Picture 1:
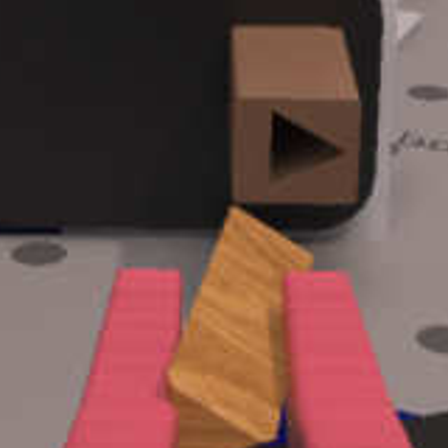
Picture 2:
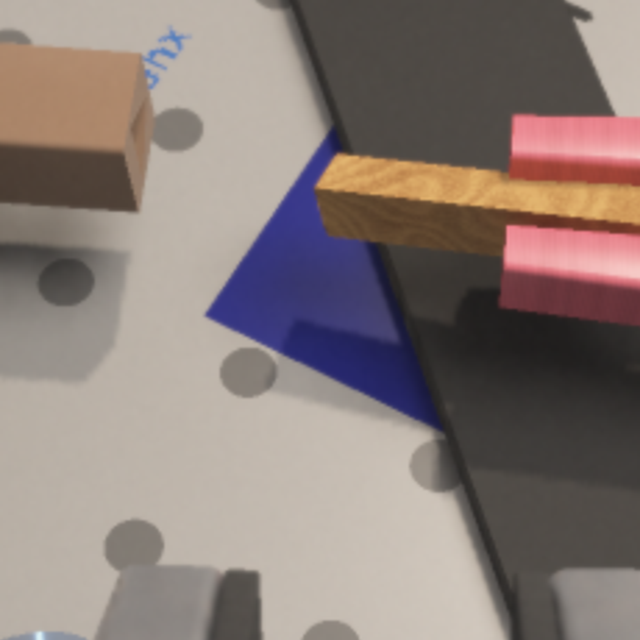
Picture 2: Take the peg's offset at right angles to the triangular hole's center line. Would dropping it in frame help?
No
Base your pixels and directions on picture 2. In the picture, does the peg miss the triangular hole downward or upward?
It misses downward in the picture.
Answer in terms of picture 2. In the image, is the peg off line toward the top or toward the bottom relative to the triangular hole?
Toward the bottom
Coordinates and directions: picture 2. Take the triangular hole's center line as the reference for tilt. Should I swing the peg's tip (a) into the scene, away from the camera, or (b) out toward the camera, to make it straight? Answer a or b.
b
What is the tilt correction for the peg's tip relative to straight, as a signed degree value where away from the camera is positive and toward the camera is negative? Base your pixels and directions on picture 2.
-10°
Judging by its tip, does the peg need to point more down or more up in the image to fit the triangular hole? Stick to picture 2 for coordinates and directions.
down
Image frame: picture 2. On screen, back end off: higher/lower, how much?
Lower, 2°
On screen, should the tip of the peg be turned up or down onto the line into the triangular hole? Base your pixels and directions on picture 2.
down
